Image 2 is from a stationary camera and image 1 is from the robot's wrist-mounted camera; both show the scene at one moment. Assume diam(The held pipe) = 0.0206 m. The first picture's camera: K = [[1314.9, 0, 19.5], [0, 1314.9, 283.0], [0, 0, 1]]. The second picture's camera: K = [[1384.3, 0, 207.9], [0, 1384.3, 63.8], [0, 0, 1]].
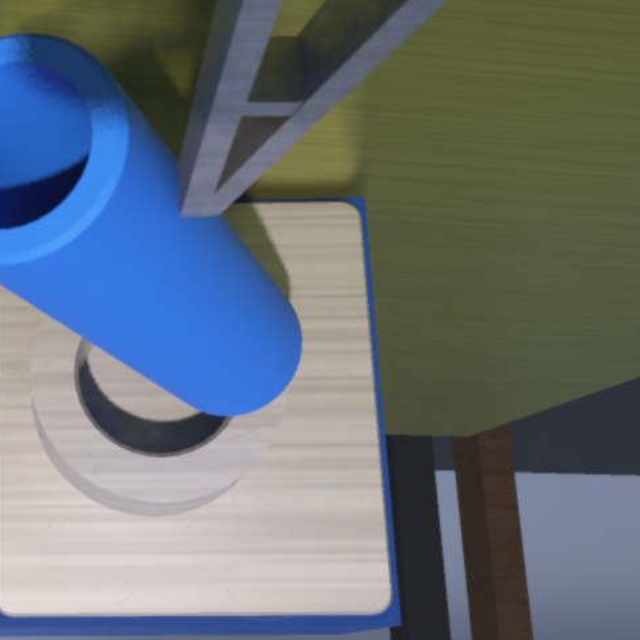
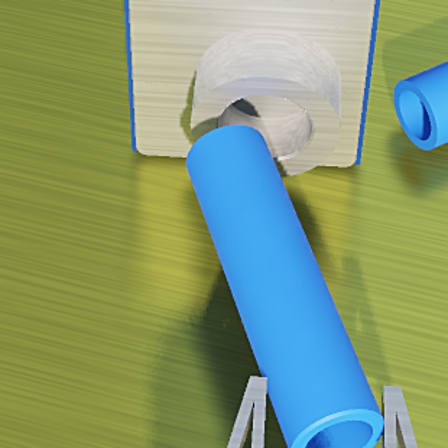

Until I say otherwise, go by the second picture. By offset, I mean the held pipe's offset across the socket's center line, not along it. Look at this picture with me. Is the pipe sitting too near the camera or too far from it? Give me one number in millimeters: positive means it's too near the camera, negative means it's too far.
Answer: -2.7 mm
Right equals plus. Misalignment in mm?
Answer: -9.2 mm
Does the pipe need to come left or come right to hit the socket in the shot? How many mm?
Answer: Right, 9.2 mm
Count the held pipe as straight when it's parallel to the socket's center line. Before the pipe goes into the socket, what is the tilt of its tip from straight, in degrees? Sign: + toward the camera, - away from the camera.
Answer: -2°
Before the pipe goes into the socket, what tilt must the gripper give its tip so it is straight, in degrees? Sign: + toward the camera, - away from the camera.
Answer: +2°
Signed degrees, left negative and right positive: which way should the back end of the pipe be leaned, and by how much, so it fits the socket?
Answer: -20°
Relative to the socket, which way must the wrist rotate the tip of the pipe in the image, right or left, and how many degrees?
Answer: Right, 20 degrees
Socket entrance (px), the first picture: [159, 372]
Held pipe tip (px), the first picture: [228, 343]
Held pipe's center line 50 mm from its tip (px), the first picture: [124, 249]
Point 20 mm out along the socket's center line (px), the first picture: [171, 338]
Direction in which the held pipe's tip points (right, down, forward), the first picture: [0.36, 0.24, 0.90]
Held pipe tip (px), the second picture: [226, 154]
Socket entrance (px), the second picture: [265, 129]
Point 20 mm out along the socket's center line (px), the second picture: [261, 190]
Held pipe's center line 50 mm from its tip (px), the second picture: [288, 314]
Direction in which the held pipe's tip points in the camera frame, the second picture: [-0.27, -0.66, 0.70]
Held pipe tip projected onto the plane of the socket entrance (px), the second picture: [227, 133]
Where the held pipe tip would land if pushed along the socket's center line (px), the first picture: [222, 355]
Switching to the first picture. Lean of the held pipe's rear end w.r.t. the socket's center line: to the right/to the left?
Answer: Left
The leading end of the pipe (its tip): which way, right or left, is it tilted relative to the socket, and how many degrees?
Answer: Right, 20°
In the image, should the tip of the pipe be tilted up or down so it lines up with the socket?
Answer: down
